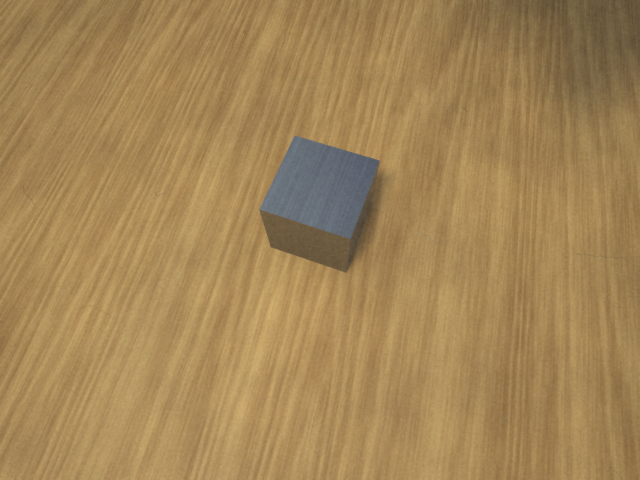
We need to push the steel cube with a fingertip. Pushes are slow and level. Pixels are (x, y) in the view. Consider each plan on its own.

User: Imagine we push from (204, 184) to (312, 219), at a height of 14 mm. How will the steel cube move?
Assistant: It slides, and turns counterclockwise by about 20° (seen from above).

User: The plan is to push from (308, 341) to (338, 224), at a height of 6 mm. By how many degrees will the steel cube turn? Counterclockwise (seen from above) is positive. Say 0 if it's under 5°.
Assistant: 21

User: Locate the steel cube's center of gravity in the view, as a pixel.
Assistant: (321, 206)

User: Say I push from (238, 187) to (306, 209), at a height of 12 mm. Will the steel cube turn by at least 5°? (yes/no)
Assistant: no

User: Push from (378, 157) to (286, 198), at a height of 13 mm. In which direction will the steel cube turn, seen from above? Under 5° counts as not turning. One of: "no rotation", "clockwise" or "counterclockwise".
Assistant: counterclockwise

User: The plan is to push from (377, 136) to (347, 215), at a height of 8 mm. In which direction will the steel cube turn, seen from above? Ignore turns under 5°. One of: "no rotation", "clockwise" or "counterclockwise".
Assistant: clockwise

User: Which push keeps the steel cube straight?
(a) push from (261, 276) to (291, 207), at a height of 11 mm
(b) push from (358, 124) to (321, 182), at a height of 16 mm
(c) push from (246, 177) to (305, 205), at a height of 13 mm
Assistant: (c)

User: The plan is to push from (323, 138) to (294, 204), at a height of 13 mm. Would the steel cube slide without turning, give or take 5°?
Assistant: No.

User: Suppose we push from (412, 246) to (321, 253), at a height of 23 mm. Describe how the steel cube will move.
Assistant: It slides, and turns clockwise by about 40° (seen from above).

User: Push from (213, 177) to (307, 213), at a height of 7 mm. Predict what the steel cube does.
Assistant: It slides along with almost no turn.
